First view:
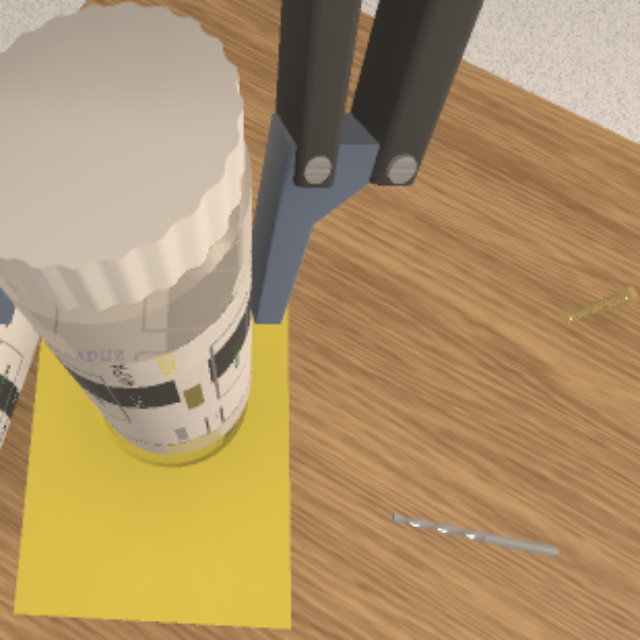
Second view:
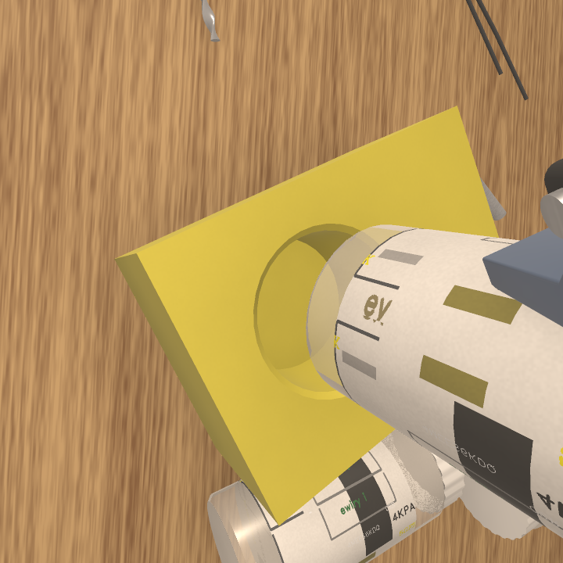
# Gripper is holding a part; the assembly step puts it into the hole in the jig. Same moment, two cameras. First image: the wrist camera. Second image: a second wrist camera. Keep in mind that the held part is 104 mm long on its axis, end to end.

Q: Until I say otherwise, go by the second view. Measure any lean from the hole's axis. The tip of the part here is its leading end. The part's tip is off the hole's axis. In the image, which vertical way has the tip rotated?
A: Up
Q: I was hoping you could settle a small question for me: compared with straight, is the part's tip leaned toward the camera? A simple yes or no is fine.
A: Yes
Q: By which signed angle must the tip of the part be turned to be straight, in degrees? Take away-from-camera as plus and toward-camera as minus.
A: +7.6°
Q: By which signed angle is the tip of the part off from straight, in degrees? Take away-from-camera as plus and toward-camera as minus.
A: -7.6°
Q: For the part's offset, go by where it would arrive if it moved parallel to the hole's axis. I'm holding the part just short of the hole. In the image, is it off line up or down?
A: up
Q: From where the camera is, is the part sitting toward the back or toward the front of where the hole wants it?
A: back
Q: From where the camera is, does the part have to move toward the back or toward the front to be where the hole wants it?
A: front
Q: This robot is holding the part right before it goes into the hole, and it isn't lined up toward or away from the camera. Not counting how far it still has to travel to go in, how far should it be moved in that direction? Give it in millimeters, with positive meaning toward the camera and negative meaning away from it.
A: +2.5 mm
